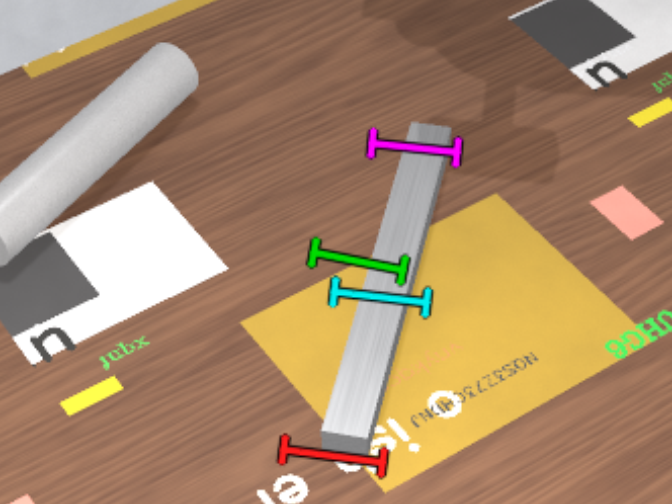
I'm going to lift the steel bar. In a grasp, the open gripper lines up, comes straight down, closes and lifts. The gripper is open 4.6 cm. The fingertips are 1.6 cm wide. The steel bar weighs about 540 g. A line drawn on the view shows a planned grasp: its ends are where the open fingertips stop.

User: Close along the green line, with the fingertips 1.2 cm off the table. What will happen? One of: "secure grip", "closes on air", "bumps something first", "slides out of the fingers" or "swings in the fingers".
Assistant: bumps something first
